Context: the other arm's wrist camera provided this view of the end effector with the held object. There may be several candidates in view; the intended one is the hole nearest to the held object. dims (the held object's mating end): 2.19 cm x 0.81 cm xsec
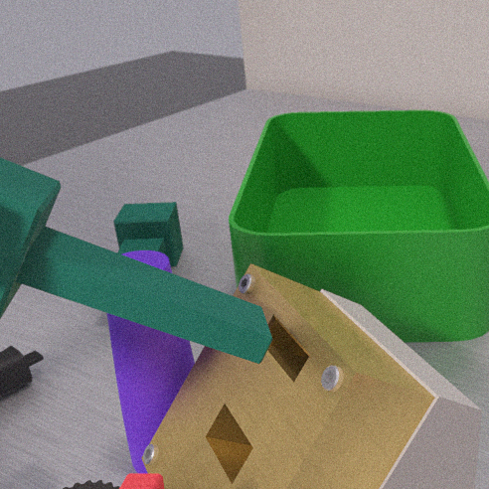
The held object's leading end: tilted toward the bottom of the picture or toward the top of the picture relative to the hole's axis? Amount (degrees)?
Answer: Down, 1 deg
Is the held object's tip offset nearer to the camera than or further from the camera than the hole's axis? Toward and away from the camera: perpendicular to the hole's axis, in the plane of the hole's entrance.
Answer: Nearer
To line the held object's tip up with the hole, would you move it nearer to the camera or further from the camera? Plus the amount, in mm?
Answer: Further, 2.0 mm
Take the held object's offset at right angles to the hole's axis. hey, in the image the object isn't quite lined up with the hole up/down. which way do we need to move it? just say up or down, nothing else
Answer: down
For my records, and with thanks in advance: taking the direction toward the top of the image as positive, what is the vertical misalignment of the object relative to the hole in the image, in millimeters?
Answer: +2.1 mm
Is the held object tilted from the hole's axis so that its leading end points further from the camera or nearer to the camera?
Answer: Nearer
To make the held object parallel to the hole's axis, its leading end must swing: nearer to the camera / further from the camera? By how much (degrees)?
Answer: Further, 18 deg
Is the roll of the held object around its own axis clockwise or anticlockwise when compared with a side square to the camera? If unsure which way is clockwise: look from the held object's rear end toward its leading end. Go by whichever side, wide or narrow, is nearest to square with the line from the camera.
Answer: Clockwise
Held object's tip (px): (262, 334)
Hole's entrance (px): (282, 349)
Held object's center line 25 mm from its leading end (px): (175, 303)
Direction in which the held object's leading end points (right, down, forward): [0.85, 0.36, 0.37]
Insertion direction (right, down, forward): [0.70, 0.32, 0.64]
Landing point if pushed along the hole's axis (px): (288, 343)
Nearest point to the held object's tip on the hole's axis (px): (255, 340)
